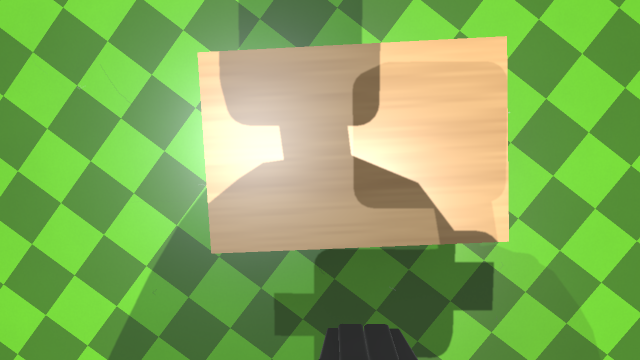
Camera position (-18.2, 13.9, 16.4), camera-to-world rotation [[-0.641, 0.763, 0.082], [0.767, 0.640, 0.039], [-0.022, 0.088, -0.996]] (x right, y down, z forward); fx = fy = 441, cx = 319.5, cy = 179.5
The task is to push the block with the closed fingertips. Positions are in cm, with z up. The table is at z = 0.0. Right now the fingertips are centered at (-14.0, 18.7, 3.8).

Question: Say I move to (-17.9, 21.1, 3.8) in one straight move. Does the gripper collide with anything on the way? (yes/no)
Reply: no
